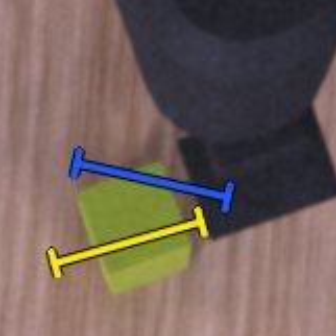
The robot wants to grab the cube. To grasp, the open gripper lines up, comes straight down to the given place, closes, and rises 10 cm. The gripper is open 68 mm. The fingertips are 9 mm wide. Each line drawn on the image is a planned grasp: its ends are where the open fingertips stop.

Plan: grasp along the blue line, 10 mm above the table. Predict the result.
It slips out as the fingers close.
